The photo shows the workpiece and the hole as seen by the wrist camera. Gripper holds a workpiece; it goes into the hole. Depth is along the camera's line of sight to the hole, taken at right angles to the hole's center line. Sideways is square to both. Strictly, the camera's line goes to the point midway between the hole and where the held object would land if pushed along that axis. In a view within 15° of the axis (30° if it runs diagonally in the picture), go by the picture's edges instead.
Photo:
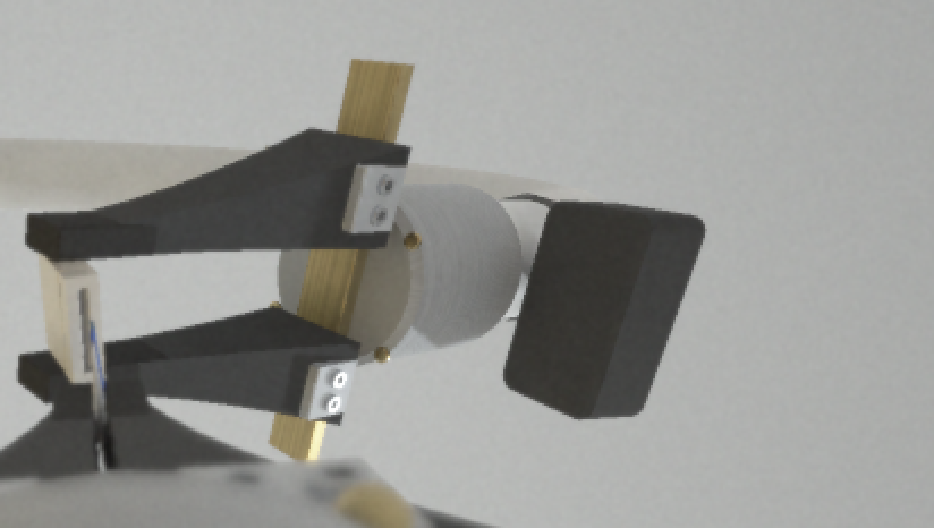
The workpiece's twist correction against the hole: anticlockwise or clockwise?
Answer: The twist correction is clockwise.
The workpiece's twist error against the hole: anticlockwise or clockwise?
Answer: The twist error is anticlockwise.
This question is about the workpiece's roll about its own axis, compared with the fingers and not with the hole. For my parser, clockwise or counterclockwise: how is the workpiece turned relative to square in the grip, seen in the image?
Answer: counterclockwise
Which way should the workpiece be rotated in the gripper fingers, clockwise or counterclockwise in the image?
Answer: Clockwise
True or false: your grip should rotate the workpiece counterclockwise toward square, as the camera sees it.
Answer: False
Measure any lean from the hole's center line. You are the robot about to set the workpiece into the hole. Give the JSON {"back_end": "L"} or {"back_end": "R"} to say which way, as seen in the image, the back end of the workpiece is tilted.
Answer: {"back_end": "L"}
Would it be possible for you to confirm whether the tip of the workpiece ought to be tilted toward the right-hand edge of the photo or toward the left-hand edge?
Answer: It ought to be tilted toward the left-hand edge.
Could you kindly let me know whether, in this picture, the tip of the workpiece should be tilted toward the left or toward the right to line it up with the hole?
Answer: The tip should be tilted toward the left.
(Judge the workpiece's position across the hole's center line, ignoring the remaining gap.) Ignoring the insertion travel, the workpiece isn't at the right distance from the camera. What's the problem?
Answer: It's too far from the camera.
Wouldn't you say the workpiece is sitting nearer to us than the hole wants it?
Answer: No
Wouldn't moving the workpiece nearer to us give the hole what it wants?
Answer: Yes
